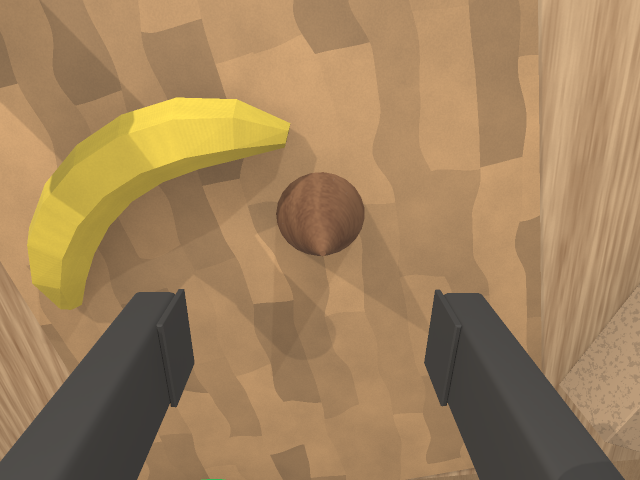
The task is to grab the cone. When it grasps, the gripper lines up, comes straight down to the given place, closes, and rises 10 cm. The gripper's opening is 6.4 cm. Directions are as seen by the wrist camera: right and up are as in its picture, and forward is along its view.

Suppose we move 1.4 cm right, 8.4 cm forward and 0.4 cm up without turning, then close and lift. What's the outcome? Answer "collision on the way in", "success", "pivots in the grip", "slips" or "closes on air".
closes on air

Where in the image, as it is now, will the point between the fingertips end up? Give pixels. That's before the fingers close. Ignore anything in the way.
(343, 279)

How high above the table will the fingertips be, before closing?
3.0 cm
